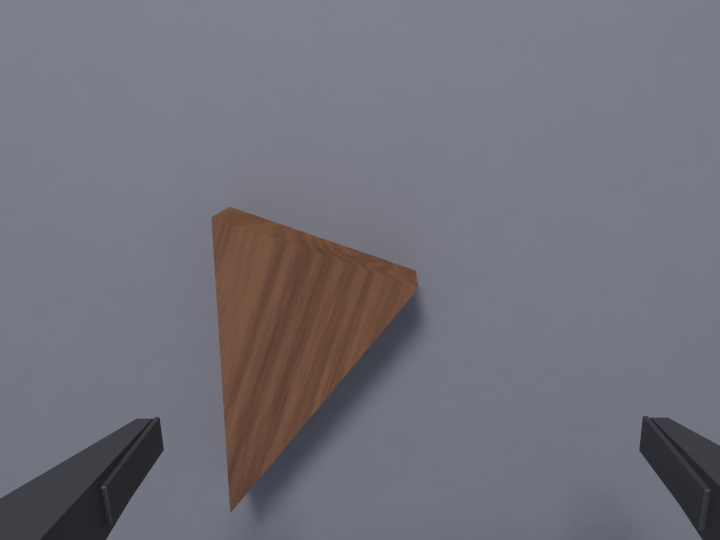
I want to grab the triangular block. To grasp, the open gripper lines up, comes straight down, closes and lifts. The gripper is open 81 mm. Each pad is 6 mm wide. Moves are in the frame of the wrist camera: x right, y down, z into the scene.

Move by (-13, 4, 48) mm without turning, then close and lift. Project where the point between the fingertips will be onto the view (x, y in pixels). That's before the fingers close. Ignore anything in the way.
(333, 396)

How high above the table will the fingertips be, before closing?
7 mm

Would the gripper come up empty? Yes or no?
No

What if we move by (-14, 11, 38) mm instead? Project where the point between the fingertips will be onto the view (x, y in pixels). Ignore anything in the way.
(326, 433)

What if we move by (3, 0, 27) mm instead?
(399, 397)
